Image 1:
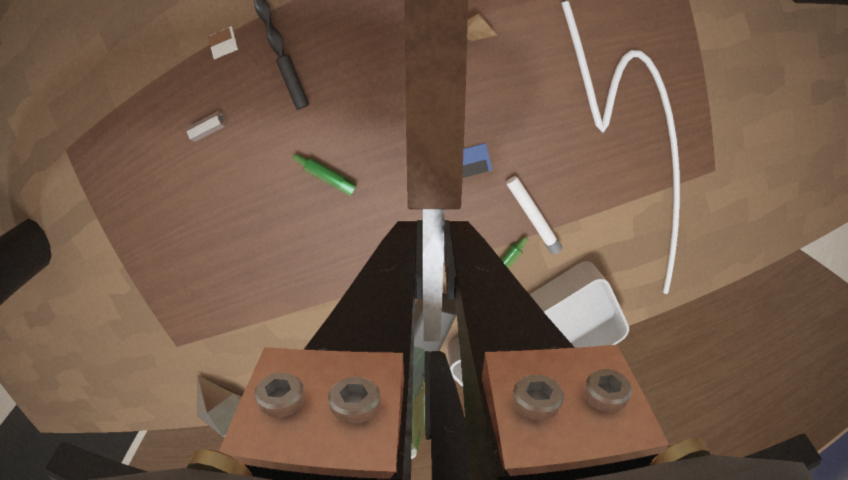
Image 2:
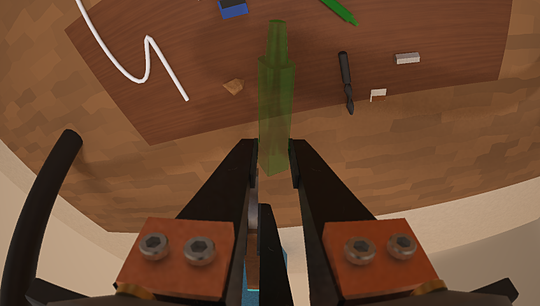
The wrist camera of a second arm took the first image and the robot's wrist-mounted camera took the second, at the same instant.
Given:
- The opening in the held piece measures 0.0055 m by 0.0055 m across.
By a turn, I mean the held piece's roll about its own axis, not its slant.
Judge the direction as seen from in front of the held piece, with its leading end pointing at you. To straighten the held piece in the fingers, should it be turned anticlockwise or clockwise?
Anticlockwise
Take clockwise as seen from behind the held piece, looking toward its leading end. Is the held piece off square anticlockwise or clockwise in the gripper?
Anticlockwise
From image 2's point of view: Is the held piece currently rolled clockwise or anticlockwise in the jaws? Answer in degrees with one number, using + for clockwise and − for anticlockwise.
-28
